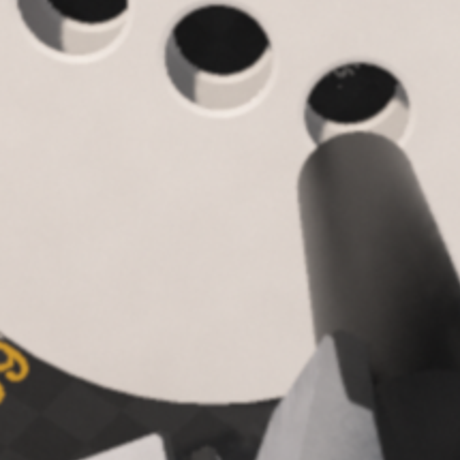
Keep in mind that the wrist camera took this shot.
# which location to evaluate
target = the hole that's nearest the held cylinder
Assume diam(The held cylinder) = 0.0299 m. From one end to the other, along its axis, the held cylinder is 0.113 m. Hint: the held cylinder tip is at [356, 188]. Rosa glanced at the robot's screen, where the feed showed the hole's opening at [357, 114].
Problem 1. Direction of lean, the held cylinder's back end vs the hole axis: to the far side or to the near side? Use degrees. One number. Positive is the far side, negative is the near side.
-4
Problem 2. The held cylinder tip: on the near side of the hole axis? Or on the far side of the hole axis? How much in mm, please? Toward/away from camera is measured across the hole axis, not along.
near side, 5 mm
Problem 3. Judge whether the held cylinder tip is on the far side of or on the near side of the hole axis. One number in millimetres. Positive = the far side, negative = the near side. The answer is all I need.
-5
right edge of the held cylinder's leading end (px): [414, 175]
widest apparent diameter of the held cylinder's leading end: 120 px
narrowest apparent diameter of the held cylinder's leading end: 110 px
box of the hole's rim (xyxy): [304, 63, 410, 163]
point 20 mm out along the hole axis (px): [362, 141]
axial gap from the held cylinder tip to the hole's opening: 58 mm
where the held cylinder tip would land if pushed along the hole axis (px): [341, 103]
